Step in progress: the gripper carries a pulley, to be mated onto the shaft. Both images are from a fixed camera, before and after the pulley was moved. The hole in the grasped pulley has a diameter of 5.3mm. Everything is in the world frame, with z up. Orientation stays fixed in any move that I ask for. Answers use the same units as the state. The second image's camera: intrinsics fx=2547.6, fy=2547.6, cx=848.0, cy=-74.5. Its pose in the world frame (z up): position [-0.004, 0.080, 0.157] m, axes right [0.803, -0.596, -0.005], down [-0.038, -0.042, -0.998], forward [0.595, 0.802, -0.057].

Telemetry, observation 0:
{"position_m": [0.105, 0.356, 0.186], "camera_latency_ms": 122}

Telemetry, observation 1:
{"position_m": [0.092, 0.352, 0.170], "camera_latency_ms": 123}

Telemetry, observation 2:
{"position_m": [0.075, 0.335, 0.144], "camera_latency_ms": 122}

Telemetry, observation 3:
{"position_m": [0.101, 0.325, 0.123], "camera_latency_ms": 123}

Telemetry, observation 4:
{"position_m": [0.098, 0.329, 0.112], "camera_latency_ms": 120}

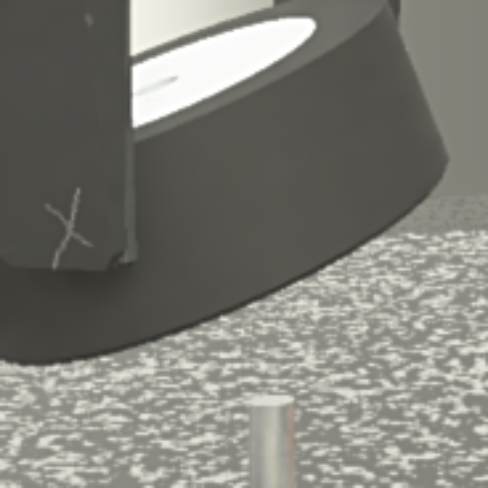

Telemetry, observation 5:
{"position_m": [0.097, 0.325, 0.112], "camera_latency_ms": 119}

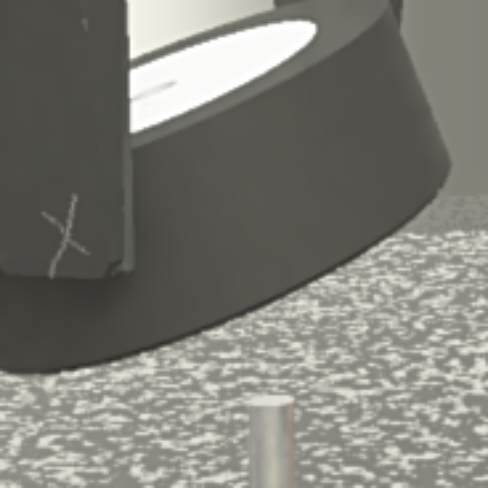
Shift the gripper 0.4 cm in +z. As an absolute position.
[0.097, 0.325, 0.116]
